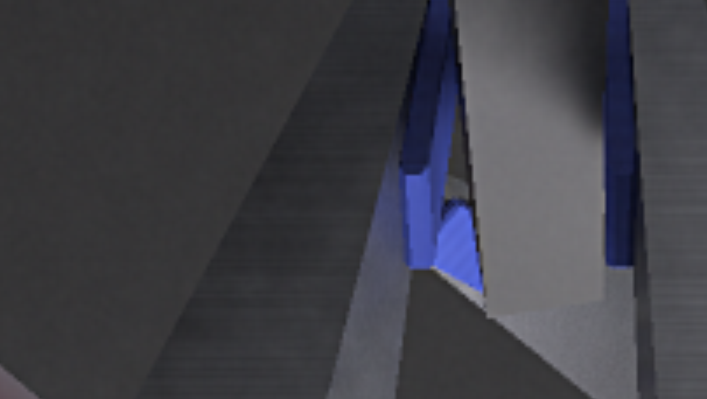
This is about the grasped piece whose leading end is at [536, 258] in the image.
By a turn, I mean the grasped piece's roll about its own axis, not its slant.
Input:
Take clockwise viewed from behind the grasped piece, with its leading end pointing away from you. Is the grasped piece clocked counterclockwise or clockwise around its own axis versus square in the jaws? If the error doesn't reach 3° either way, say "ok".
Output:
counterclockwise
